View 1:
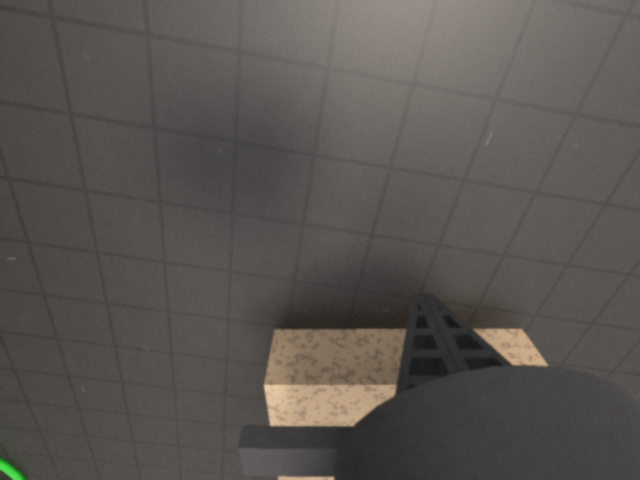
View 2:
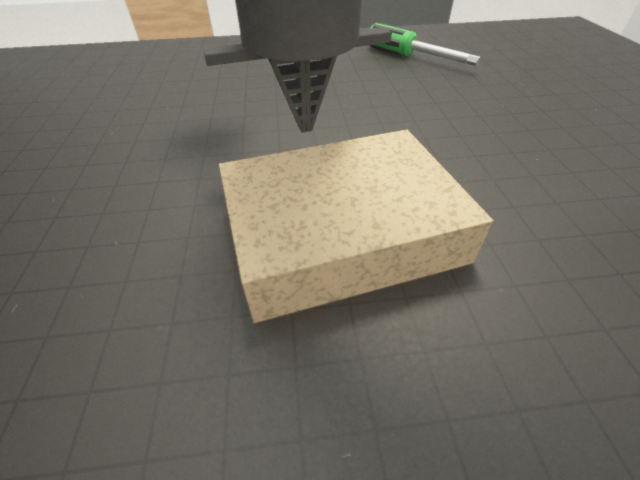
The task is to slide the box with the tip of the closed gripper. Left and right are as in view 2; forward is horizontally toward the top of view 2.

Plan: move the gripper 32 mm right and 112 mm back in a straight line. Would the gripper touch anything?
Yes
